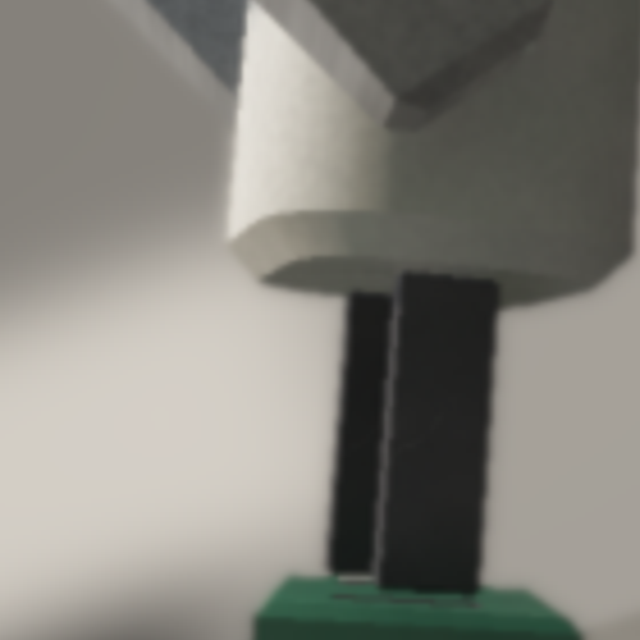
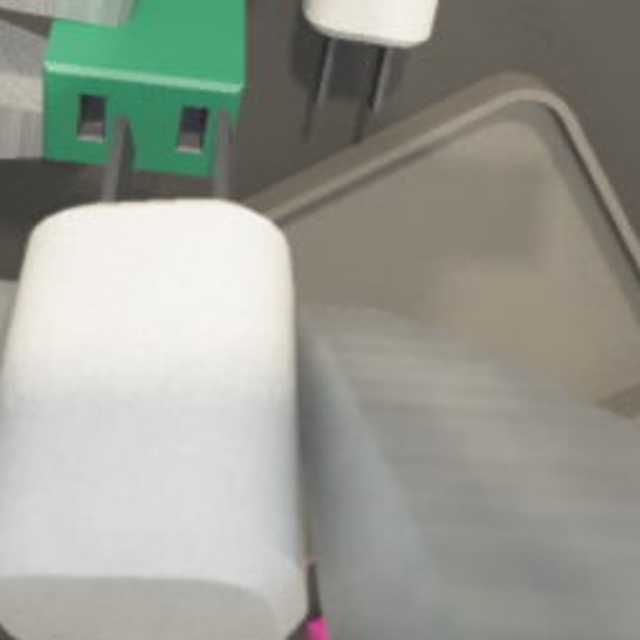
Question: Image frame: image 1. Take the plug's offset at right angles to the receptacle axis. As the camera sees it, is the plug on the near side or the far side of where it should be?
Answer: the far side
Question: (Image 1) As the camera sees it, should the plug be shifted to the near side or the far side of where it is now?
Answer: the near side
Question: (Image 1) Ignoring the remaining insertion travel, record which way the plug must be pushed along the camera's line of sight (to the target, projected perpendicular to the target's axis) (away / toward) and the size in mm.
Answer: Toward, 4.2 mm
